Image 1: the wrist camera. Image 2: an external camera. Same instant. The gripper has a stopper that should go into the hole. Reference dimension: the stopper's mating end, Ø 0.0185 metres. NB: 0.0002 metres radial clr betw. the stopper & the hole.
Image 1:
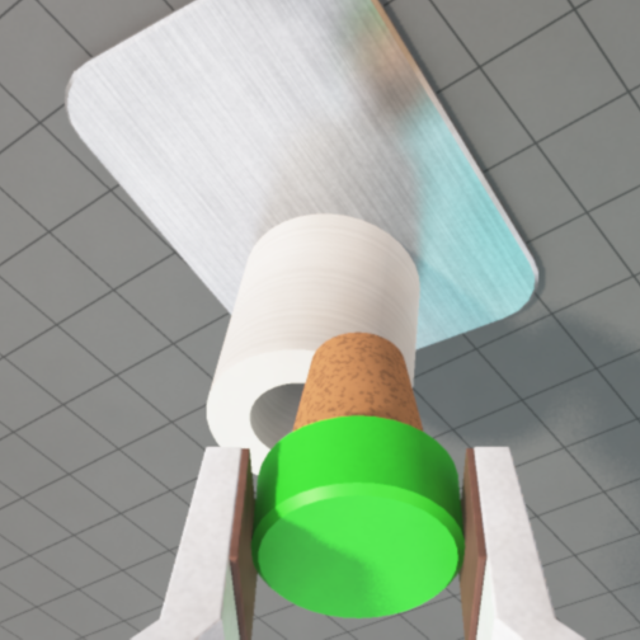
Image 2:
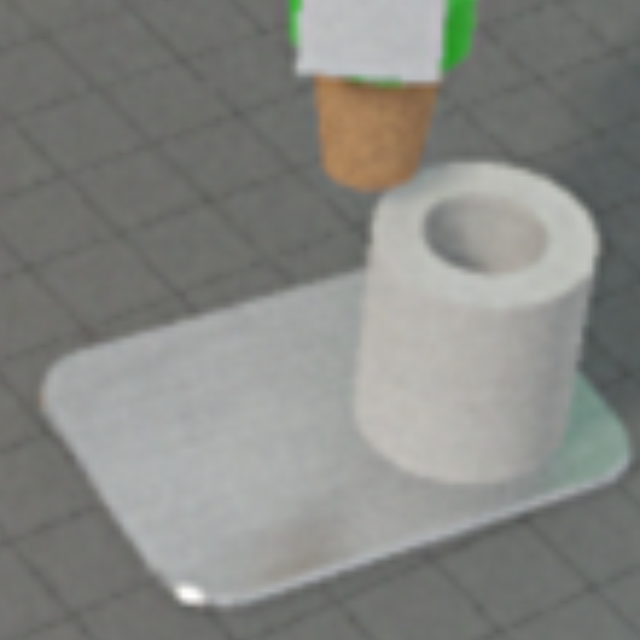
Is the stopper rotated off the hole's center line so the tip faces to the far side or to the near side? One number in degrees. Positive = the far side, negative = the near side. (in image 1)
2
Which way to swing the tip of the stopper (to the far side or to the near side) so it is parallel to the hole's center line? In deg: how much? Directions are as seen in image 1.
2 degrees to the near side
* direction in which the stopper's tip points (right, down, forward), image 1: [0.00, -0.61, 0.79]
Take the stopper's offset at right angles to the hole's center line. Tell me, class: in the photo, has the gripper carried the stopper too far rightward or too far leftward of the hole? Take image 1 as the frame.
It has carried it too far rightward.
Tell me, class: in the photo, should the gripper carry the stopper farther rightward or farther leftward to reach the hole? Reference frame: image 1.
It should carry it farther leftward.
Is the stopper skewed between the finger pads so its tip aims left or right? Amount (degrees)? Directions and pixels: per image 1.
0 degrees
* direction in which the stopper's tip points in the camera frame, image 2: [-0.08, 0.78, 0.63]
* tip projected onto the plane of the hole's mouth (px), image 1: (360, 348)
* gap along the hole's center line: 4.1 mm
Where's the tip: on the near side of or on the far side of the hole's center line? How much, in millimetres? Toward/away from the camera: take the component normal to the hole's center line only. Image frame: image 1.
18.3 mm to the near side
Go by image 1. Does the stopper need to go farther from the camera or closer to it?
Farther from the camera, by 18.3 mm.
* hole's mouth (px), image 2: (485, 233)
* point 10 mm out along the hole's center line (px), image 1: (298, 472)
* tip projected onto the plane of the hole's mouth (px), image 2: (368, 185)
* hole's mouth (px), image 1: (307, 424)
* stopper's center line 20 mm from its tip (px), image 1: (358, 473)
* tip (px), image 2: (371, 164)
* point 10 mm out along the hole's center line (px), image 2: (492, 179)
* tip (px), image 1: (358, 368)
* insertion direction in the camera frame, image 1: [0.09, -0.63, 0.77]
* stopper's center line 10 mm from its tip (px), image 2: (375, 105)
